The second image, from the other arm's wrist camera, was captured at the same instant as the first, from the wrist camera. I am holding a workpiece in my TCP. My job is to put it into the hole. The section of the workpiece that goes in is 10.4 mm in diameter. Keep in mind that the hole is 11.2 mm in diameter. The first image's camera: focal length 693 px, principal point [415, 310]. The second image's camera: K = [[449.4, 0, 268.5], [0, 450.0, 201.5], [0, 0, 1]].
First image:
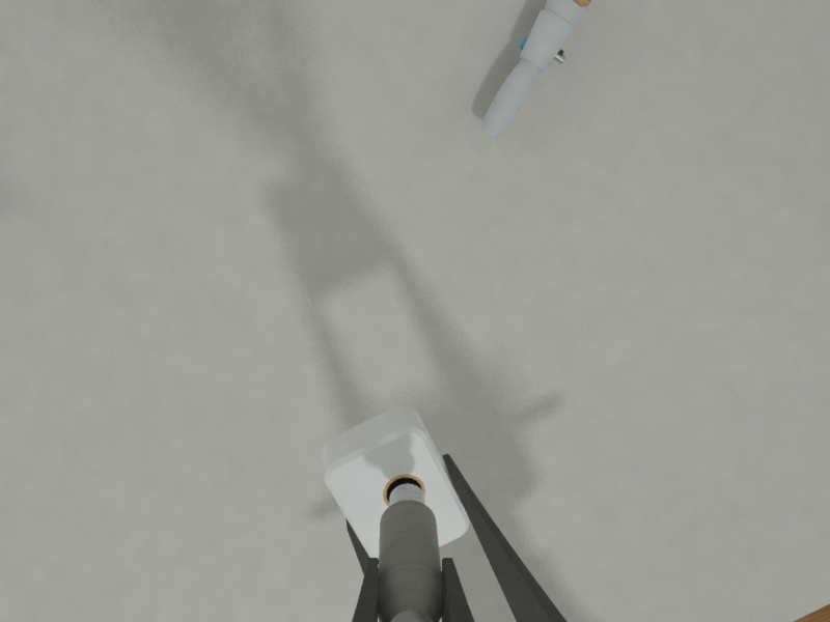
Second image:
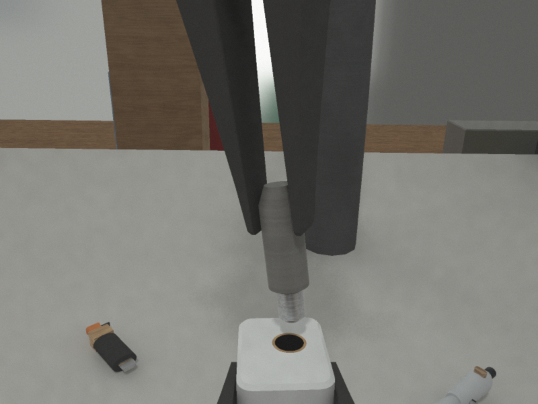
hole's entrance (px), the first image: [404, 493]
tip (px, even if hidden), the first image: [407, 496]
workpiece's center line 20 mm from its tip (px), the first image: [408, 537]
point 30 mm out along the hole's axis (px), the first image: [419, 554]
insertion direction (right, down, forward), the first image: [-0.15, -0.30, 0.94]
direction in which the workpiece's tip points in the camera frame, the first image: [-0.03, -0.30, 0.95]
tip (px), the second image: [292, 318]
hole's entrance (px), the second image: [289, 342]
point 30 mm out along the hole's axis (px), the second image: [290, 270]
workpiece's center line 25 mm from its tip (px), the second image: [285, 257]
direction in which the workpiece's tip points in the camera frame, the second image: [0.11, 0.97, 0.23]
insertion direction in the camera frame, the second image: [0.00, 0.96, 0.28]
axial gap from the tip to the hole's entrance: 8 mm
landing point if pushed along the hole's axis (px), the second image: [292, 336]
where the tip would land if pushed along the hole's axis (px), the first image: [403, 481]

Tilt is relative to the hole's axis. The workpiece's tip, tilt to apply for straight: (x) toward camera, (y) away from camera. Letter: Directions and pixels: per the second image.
y

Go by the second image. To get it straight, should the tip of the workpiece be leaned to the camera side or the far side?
Lean it 2° to the far side.

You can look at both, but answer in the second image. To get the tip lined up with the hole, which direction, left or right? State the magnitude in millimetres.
1 mm left

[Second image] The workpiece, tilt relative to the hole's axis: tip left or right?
right

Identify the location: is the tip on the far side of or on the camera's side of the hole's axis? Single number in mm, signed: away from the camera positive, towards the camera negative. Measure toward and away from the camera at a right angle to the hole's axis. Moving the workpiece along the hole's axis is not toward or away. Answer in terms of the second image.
4

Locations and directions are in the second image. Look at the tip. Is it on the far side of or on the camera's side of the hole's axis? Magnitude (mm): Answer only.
4 mm to the far side

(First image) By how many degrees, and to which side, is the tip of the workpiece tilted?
7° to the right

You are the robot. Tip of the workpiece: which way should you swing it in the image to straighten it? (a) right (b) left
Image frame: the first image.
b
